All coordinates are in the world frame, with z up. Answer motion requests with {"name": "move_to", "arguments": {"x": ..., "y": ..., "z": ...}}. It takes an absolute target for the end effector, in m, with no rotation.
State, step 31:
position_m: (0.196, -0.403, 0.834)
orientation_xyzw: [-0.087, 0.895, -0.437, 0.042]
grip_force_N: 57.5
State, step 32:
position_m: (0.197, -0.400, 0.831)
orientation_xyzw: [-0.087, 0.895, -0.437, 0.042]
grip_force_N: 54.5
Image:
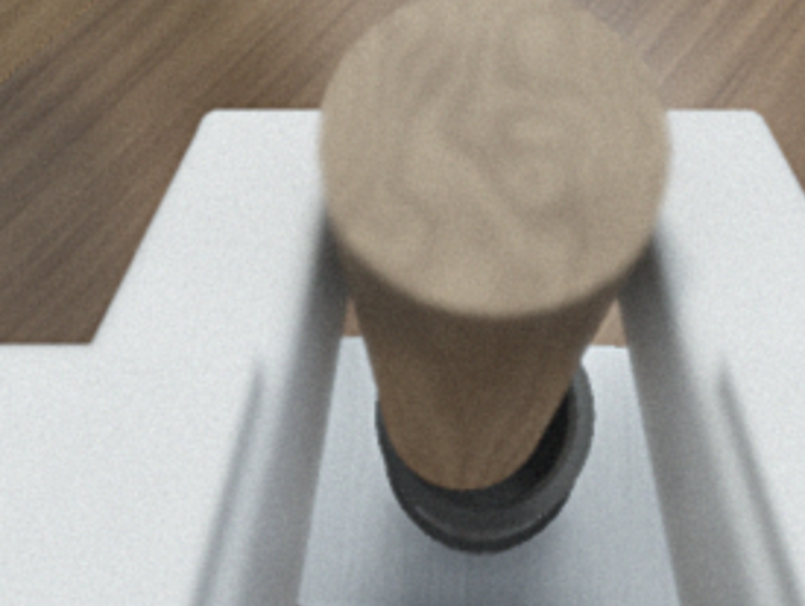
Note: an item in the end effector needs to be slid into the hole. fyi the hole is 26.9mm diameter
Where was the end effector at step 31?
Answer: (0.196, -0.403, 0.834)

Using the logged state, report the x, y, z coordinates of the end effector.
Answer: (0.197, -0.400, 0.831)

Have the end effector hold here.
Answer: {"name": "move_to", "arguments": {"x": 0.197, "y": -0.400, "z": 0.831}}
